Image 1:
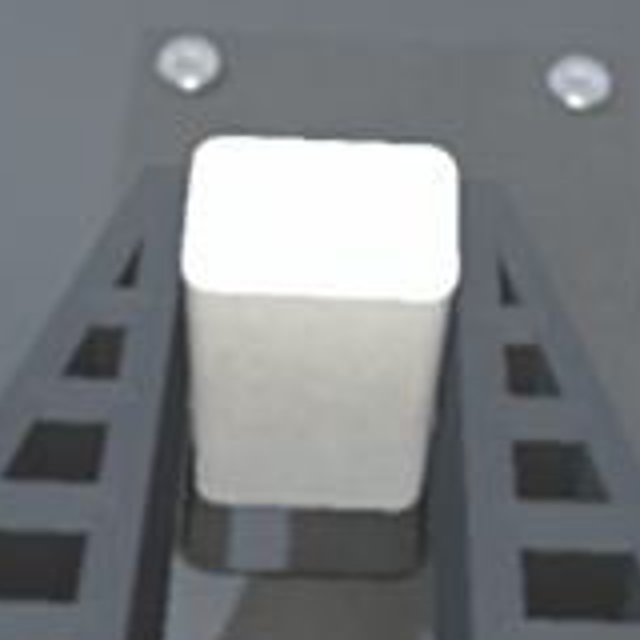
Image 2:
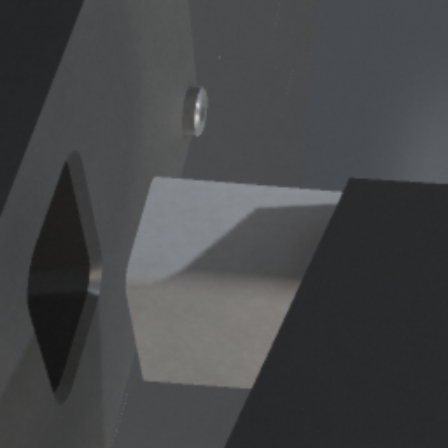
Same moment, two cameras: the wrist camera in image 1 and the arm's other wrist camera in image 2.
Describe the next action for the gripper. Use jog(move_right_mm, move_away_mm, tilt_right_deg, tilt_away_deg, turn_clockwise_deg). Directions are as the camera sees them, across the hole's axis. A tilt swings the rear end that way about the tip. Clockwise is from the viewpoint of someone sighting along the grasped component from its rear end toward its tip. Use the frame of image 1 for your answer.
jog(-0.2, -0.6, 0, 0, 0)
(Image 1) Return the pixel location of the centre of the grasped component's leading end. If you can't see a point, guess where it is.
[311, 435]
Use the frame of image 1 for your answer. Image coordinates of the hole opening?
[306, 482]
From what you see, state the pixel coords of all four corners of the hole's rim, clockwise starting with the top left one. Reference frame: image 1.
[195, 398], [426, 408], [426, 571], [177, 562]
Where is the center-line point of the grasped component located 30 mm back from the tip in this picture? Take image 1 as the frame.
[322, 221]
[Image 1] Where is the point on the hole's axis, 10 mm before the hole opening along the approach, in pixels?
[309, 424]
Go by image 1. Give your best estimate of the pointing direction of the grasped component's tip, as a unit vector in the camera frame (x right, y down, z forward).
[-0.06, 0.70, 0.71]
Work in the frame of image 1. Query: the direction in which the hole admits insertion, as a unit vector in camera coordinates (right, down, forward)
[-0.06, 0.70, 0.71]
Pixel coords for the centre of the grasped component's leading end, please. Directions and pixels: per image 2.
[150, 280]
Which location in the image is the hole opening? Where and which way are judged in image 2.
[68, 279]
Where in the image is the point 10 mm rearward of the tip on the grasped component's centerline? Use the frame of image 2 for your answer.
[264, 289]
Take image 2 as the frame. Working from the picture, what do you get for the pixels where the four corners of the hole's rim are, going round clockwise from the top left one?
[74, 146], [102, 276], [63, 407], [26, 282]
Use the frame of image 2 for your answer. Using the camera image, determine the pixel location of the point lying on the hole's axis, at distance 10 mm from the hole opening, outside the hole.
[184, 288]
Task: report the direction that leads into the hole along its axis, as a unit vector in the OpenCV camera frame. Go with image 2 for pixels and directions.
[-1.00, -0.09, -0.04]
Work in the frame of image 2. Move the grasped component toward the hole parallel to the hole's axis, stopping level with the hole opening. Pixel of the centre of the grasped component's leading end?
[70, 274]
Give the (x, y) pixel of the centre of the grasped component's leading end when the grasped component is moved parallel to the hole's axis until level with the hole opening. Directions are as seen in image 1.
[309, 474]
